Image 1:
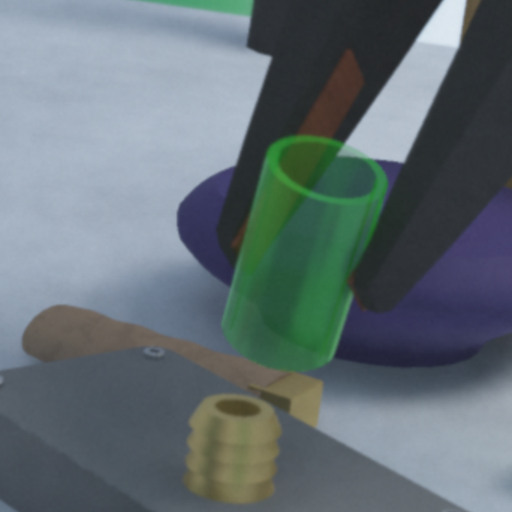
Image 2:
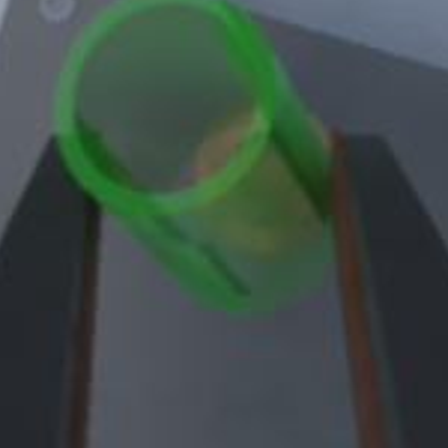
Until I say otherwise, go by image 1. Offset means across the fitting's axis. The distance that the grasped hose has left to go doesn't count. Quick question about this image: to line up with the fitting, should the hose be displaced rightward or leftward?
It should be displaced leftward.
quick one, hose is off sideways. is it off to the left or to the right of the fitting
to the right
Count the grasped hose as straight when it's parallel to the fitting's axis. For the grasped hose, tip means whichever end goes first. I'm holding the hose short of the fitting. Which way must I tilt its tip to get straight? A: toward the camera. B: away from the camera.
A
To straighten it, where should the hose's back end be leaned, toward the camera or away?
It should be leaned away from the camera.
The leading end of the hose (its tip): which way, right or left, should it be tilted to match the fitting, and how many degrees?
Right, 7°
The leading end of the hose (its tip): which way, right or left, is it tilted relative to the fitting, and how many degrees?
Left, 7°
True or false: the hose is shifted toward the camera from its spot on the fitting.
False
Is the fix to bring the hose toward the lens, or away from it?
Toward the lens, 2.9 mm.
